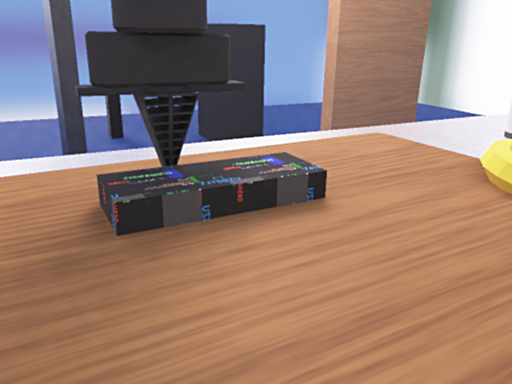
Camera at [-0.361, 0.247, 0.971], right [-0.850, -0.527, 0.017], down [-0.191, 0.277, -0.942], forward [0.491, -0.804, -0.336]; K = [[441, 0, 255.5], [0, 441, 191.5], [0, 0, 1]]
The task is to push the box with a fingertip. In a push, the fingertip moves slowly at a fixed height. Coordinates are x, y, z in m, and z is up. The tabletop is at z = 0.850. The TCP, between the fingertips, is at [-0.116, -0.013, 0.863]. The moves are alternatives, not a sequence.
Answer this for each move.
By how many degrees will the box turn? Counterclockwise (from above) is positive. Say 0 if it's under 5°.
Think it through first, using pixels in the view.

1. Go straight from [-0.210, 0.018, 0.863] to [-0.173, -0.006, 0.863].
Center of mass: [215, 186]
Path: [241, 205] to [218, 185]
The line of the push goes through the center of mass.
That leaves almost no lever to turn it.
Answer: 0

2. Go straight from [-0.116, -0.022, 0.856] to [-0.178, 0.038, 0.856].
Center of mass: [215, 186]
Path: [175, 176] to [185, 215]
Looking along the push, its line passes 0.027 m right of the center of mass.
Pushing on the right turns it counterclockwise.
Answer: 42

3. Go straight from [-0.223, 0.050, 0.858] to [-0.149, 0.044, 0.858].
Center of mass: [215, 186]
Path: [229, 234] to [147, 205]
Looking along the push, its line passes 0.053 m left of the center of mass.
Pushing on the left turns it clockwise.
Answer: -21
